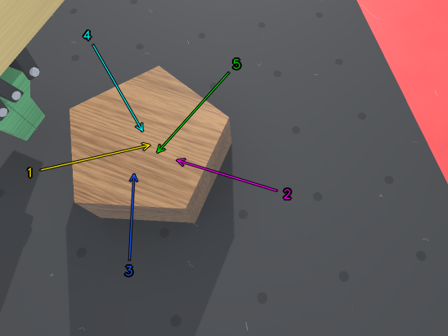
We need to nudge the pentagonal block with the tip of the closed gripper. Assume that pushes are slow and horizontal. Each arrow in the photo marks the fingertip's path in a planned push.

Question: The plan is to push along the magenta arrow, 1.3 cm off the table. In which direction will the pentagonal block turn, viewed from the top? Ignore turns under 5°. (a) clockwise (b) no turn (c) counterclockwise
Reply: b
